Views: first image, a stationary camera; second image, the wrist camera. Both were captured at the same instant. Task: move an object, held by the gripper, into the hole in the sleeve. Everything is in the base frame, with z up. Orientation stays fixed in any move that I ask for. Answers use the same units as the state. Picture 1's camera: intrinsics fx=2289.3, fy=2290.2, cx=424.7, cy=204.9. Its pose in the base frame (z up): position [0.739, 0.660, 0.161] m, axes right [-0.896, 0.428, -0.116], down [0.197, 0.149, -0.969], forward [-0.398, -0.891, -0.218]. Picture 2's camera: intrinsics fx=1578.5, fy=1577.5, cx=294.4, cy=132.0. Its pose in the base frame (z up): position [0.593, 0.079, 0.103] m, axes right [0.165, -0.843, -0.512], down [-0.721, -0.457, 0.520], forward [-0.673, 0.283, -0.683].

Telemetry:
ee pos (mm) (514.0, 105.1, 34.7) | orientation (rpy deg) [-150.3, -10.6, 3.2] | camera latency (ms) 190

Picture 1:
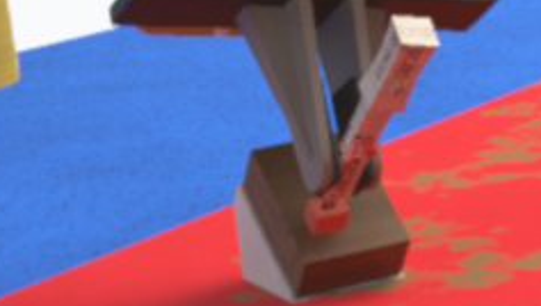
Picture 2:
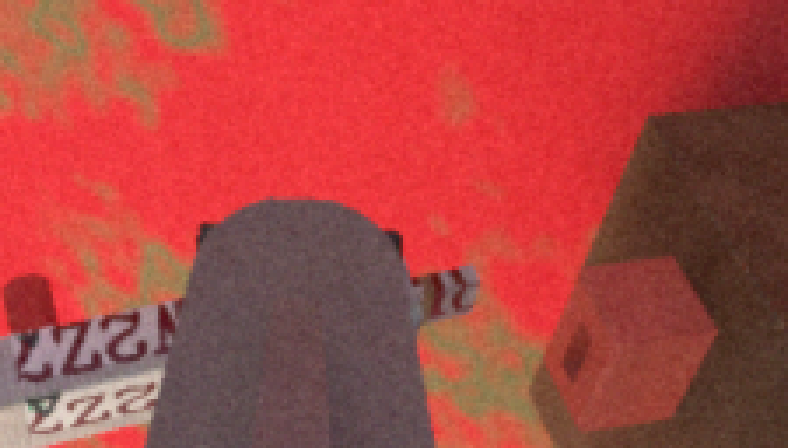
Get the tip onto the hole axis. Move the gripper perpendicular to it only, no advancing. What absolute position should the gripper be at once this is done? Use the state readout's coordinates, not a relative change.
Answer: (510.7, 102.1, 37.4)
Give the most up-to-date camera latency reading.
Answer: 190 ms
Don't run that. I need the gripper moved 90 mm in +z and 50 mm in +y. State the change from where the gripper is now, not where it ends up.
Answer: (0.0, 50.0, 90.0)
